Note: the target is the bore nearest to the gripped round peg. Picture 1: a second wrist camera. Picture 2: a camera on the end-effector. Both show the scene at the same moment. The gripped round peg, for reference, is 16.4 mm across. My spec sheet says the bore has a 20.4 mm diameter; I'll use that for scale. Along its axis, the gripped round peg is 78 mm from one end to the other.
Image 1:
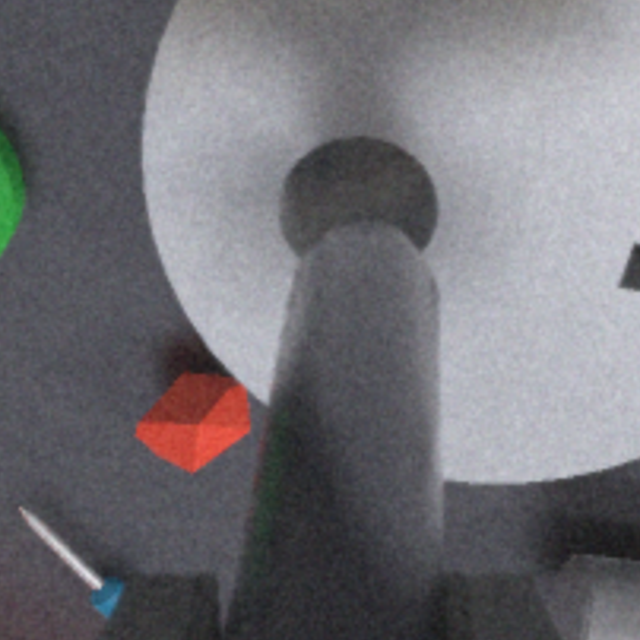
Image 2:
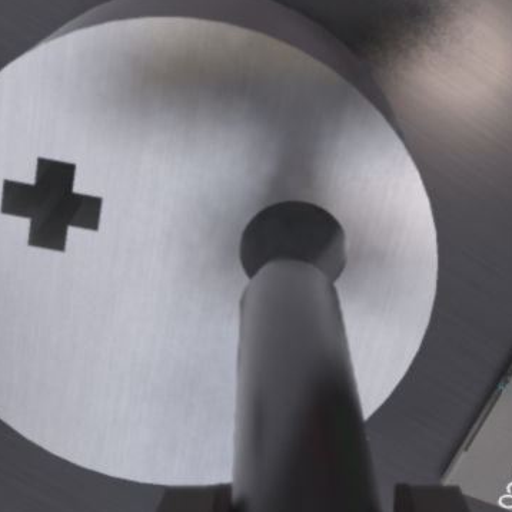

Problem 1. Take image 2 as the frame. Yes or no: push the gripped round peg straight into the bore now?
No. Tilt the gripped round peg's tail end 3° left, pivoting on its tip. Then slide it straight in.
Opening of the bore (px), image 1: [358, 211]
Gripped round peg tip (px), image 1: [367, 254]
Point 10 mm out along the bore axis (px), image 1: [358, 247]
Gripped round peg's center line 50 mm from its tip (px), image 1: [342, 548]
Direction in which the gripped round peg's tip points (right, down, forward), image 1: [0.07, -0.38, 0.92]
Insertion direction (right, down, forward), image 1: [0.02, -0.36, 0.93]
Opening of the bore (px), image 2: [293, 251]
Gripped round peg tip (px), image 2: [287, 280]
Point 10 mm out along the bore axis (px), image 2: [293, 276]
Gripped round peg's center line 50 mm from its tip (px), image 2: [303, 482]
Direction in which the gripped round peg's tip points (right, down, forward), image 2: [-0.07, -0.31, 0.95]
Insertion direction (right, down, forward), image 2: [-0.02, -0.33, 0.94]
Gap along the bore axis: 11.5 mm
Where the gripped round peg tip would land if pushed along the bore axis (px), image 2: [287, 251]
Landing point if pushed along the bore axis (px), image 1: [366, 211]
